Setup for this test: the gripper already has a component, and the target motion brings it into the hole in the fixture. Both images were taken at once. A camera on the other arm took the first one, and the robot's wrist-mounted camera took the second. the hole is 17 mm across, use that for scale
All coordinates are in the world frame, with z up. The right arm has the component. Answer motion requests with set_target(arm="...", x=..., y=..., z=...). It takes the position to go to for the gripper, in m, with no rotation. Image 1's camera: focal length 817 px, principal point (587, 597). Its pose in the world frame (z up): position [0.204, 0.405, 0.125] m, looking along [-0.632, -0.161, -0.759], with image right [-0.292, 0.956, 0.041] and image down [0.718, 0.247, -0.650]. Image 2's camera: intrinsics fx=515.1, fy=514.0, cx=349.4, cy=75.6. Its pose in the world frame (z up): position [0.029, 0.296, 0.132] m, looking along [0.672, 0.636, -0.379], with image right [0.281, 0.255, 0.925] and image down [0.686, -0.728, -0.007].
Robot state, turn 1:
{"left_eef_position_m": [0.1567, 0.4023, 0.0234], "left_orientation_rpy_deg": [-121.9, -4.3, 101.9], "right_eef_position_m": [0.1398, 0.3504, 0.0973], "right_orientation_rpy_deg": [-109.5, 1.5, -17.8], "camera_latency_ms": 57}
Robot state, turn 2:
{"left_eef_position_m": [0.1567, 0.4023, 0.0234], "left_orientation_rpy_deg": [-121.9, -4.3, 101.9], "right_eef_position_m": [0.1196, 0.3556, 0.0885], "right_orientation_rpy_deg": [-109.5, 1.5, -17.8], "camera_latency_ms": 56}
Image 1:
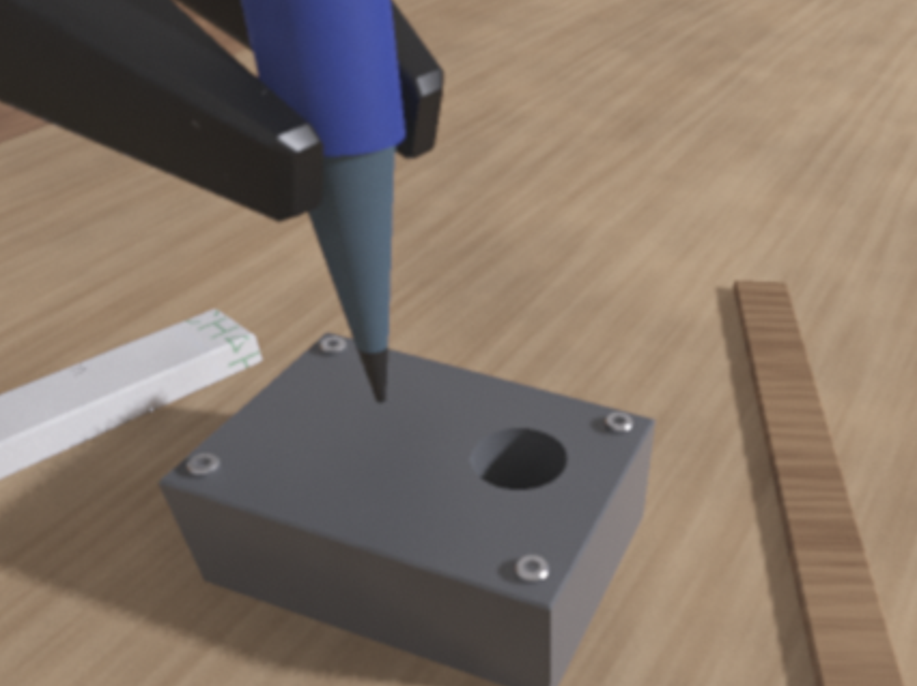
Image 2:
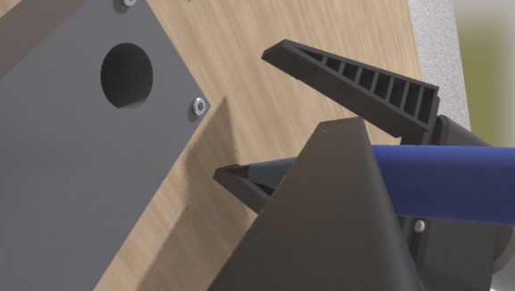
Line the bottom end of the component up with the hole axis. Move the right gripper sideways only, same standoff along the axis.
set_target(arm="right", x=0.0979, y=0.3675, z=0.0885)
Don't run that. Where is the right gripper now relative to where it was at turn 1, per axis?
[-0.0202, 0.0052, -0.0088]
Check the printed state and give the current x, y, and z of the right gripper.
[0.1196, 0.3556, 0.0885]
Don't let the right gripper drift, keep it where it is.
set_target(arm="right", x=0.1196, y=0.3556, z=0.0885)
